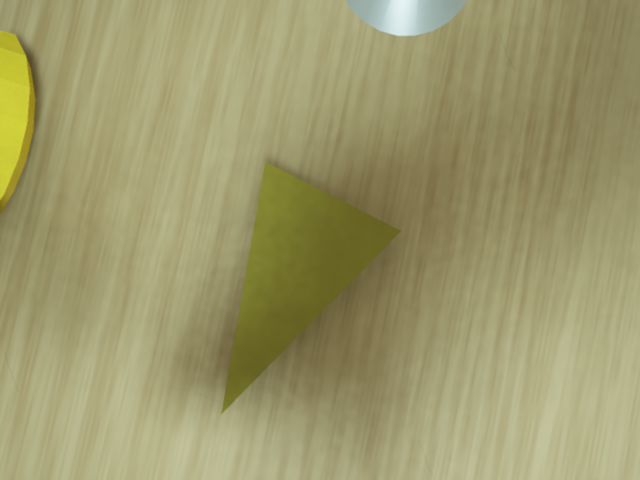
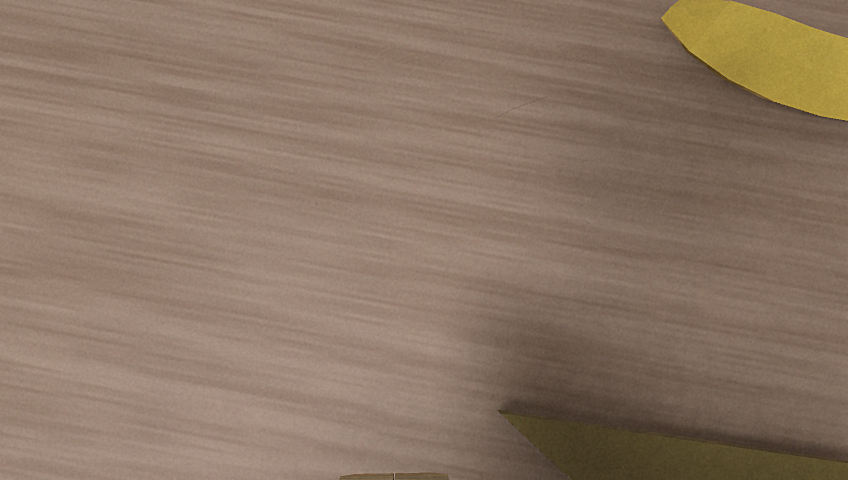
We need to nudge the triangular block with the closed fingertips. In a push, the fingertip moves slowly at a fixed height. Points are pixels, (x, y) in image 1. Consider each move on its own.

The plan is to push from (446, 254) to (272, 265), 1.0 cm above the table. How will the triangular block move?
It slides, and turns counterclockwise by about 35° (seen from above).

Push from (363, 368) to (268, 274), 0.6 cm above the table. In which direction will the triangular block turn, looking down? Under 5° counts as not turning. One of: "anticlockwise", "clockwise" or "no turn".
clockwise

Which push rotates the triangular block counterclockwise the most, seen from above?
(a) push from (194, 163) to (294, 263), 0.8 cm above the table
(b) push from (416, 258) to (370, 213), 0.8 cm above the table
(b)
